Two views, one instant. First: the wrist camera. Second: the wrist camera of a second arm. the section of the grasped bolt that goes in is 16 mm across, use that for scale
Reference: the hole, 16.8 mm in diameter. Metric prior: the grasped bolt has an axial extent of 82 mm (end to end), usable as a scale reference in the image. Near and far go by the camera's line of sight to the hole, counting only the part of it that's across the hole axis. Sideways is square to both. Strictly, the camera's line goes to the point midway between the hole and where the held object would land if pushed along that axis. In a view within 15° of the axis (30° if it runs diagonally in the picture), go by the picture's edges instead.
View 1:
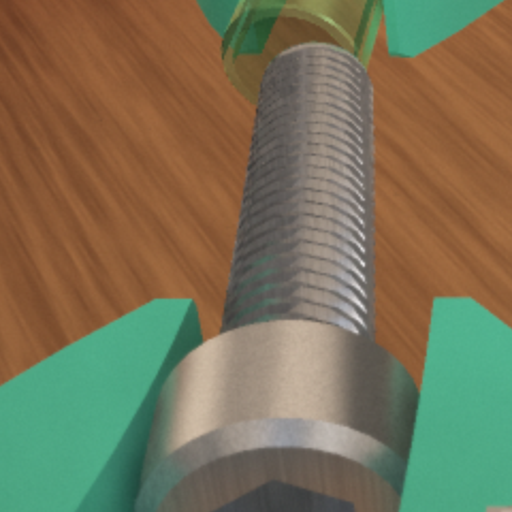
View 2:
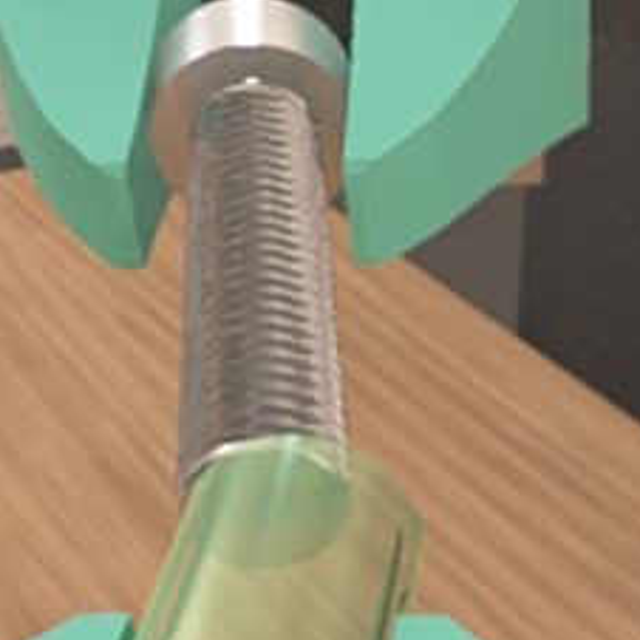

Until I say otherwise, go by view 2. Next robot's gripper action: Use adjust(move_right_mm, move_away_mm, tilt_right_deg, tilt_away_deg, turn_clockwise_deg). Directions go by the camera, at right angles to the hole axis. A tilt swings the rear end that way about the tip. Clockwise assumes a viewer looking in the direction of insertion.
adjust(3.9, -2.2, 13, 5, 0)
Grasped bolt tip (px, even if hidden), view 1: (317, 90)
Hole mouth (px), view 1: (292, 65)
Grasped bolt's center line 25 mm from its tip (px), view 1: (310, 184)
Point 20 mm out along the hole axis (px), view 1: (259, 155)
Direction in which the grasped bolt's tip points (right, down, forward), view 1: [-0.13, -0.53, 0.84]
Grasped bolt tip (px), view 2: (265, 511)
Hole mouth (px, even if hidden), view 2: (305, 532)
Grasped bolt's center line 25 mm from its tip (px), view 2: (261, 346)
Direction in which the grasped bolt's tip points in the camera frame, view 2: [0.16, 0.64, -0.76]
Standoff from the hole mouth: 4.5 mm
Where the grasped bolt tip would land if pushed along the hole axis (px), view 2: (256, 539)
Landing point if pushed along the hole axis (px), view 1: (323, 71)
